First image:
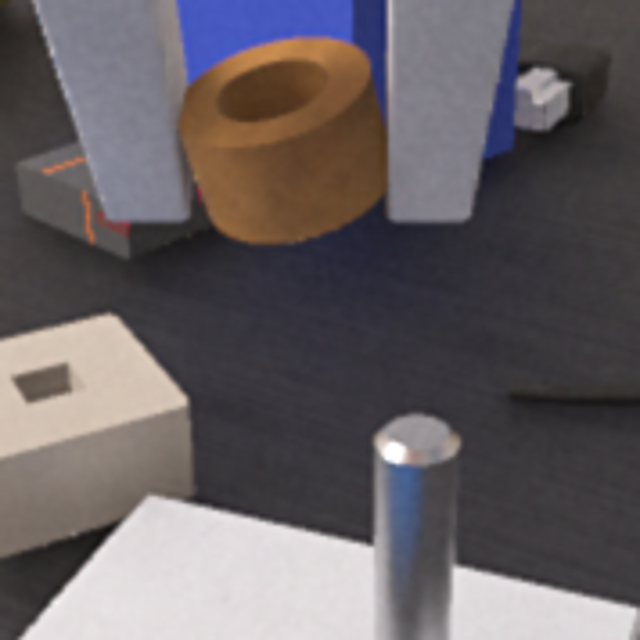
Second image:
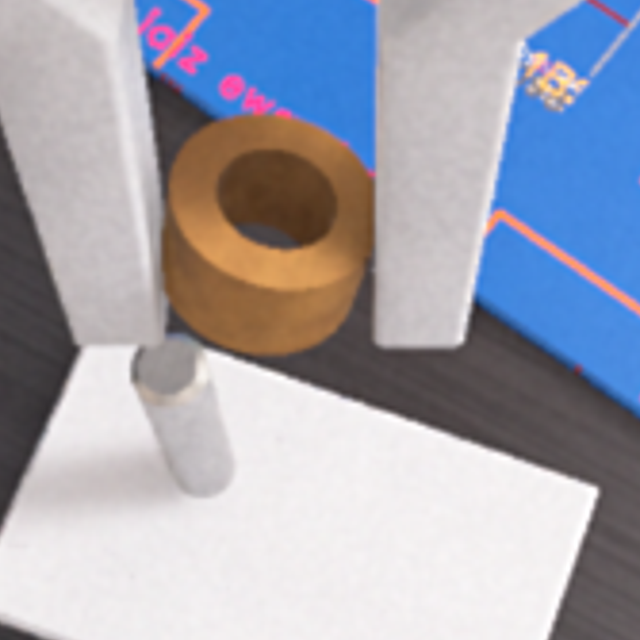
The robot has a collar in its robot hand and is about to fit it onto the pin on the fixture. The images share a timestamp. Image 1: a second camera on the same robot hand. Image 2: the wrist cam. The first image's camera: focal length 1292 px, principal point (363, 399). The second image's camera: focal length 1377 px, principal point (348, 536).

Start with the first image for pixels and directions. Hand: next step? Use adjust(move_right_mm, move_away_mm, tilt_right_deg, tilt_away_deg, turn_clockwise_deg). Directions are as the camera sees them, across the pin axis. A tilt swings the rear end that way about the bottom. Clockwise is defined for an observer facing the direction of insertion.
adjust(9.9, -0.9, 13, 11, 0)

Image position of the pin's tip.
(417, 432)

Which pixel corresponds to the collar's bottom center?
(301, 187)

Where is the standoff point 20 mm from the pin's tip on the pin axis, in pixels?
(423, 225)

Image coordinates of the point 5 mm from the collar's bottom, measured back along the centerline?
(285, 134)

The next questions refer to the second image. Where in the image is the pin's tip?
(167, 366)

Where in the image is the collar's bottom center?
(257, 271)

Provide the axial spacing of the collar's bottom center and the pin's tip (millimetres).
23

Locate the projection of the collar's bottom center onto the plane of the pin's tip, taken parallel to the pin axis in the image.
(273, 375)

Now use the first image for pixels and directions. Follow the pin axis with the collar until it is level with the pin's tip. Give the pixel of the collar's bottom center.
(307, 427)
